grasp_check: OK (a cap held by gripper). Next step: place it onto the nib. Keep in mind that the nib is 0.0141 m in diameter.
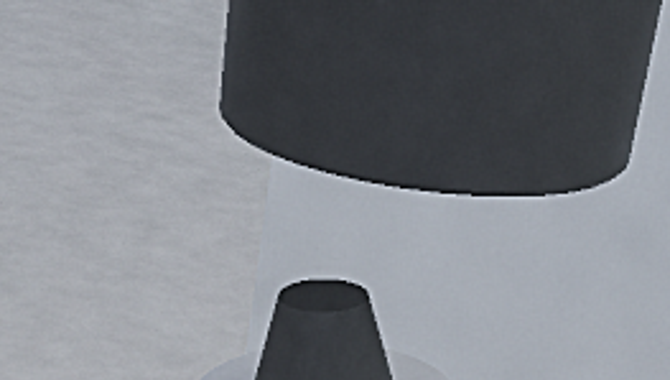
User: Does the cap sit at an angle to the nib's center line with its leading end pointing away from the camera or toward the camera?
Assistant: toward

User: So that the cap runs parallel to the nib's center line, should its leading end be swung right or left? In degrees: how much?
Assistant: 7° right

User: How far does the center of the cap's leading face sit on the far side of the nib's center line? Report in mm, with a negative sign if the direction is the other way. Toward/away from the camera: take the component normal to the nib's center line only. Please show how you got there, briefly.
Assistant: Leading end at (422, 135), nib at (323, 295)
Gap along the axis ≈ 6.2 mm
Pushed straight on, it lands at (419, 263)
Its miss has a component of 32.3 px away from the camera
Scale that way ≈ 7.6 px/mm
Offset = 32.3 / 7.6 = 4.2 mm
=> 4.2
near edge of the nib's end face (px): (322, 312)
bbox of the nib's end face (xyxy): [278, 278, 368, 312]
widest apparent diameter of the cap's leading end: 410 px
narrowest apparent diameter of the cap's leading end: 103 px
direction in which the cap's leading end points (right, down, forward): [-0.10, 0.86, 0.50]
